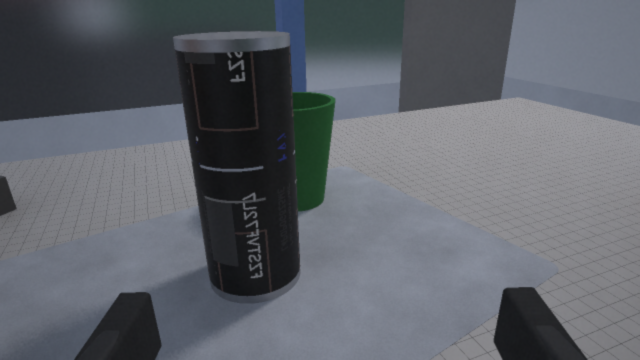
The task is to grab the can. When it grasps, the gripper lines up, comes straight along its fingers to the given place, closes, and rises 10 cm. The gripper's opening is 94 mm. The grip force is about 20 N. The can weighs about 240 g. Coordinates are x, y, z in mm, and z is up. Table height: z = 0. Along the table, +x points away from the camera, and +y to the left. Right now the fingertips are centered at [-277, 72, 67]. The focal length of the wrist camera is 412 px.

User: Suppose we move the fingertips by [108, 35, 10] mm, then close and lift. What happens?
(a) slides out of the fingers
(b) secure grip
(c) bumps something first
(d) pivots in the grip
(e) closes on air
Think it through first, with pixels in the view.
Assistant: Open fingertips: [161, 155] and [345, 152]
Their height above the table: 77 mm
Way in: clear.
The fingers overlap it by 21 mm from their tips.
Width at the pads: 50 mm
Once gripped, the pads press on it about 15° from head-on.
Weight: about 240 g
Center of mass: [245, 168]
The pads can hold that.
Answer: b

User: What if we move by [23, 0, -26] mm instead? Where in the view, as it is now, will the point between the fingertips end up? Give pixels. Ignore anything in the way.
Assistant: [326, 329]

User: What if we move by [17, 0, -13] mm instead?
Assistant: [326, 313]

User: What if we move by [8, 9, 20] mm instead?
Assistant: [291, 241]

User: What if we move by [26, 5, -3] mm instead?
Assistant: [311, 269]

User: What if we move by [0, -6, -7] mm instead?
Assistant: [348, 336]

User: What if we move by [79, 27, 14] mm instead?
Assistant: [263, 167]

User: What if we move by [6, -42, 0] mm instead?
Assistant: [470, 301]
